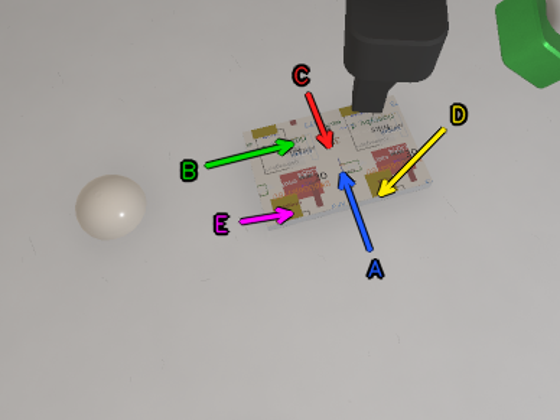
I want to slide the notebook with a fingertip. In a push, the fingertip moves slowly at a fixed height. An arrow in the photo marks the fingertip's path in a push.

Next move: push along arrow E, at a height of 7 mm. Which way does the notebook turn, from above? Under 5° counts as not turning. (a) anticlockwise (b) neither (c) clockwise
a
